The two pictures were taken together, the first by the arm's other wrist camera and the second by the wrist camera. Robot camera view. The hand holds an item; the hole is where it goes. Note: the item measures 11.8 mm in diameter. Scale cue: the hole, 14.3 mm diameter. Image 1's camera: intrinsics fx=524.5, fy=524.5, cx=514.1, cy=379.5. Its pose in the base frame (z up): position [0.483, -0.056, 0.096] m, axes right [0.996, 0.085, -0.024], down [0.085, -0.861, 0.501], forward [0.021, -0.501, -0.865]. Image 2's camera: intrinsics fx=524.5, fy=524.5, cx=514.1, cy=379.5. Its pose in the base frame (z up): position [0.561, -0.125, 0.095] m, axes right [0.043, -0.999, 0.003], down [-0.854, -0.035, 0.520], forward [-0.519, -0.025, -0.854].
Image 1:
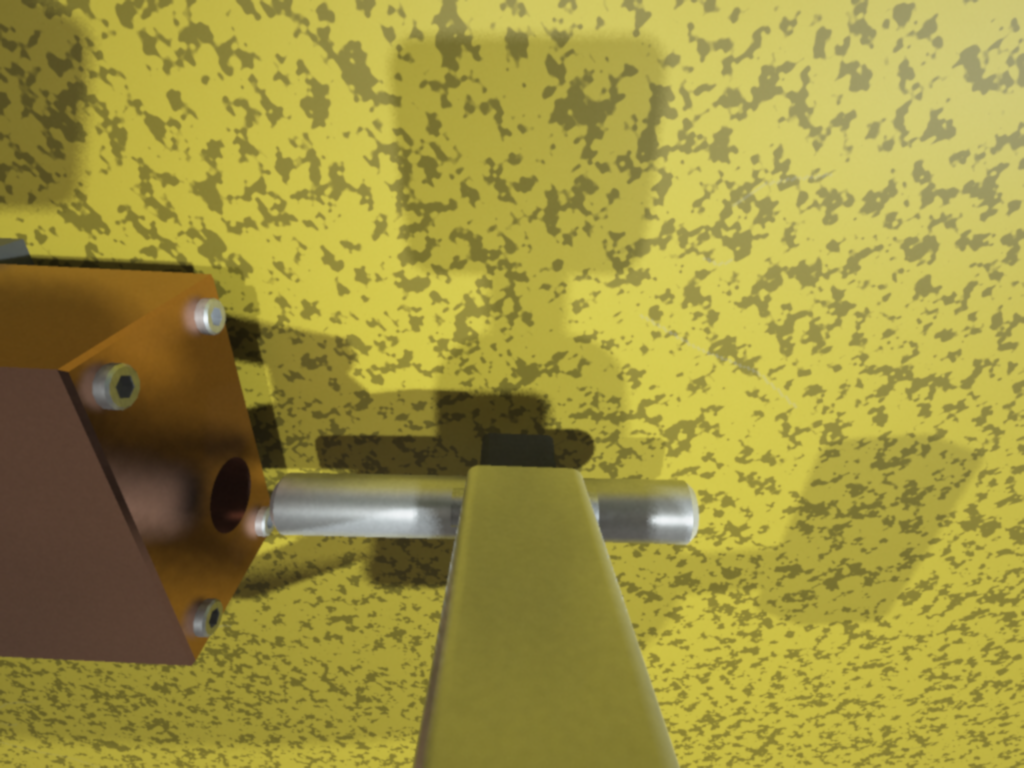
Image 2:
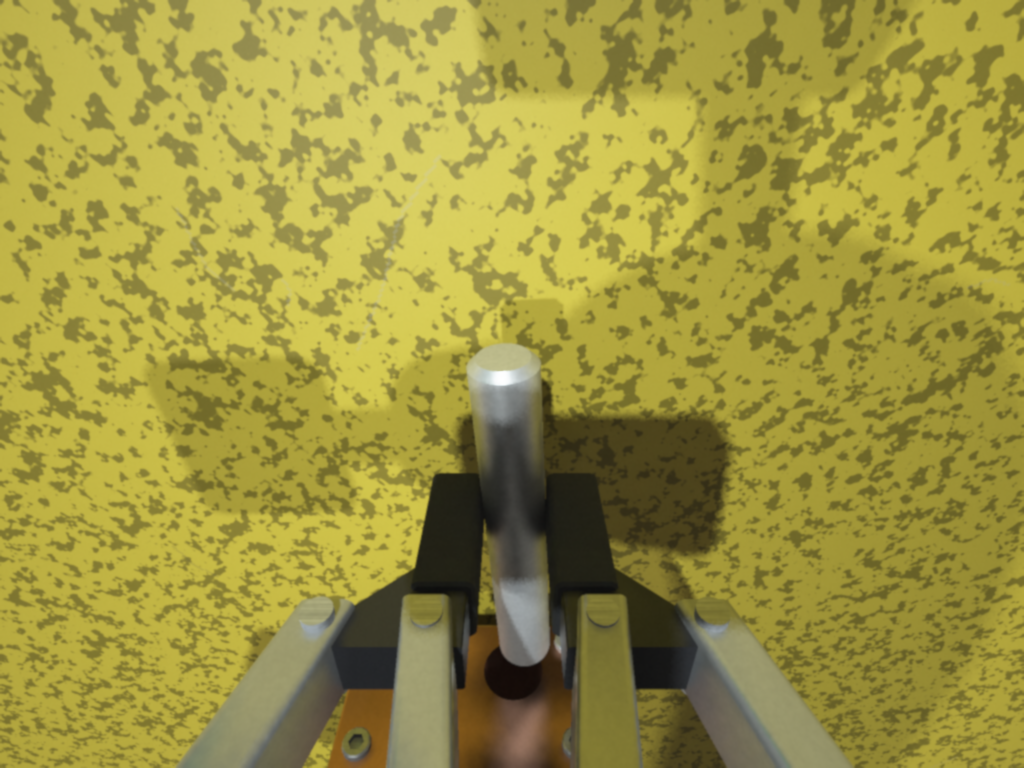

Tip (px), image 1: (281,503)
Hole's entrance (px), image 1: (231,494)
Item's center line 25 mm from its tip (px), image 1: (407,505)
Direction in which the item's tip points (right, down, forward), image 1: [-1.00, -0.01, 0.04]
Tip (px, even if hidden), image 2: (524,644)
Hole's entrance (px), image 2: (513,669)
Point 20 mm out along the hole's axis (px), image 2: (513,619)
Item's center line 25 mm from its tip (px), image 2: (519,577)
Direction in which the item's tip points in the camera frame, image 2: [0.05, 0.84, 0.54]
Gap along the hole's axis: 8.4 mm
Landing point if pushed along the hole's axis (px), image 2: (524,664)
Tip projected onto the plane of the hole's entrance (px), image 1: (238,501)
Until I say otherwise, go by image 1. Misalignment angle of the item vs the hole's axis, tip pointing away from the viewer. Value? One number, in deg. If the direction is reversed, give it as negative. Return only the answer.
3
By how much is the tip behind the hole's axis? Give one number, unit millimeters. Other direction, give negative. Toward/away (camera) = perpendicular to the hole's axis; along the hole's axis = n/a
2.9
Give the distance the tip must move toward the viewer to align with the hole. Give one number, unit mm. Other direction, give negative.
2.9
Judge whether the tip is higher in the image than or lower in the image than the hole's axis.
Lower
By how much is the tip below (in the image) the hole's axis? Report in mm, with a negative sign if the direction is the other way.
1.1
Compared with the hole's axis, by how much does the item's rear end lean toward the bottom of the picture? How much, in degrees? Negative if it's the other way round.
-1
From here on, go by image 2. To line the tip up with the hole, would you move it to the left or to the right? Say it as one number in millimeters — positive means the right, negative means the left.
-2.8
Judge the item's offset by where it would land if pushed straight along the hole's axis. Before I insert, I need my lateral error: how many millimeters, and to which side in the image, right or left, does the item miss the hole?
2.8 mm, right
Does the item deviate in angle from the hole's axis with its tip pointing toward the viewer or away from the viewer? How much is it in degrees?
1° away
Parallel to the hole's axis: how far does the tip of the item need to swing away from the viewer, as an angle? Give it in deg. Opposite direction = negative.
-1
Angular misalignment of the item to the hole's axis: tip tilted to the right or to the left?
Right
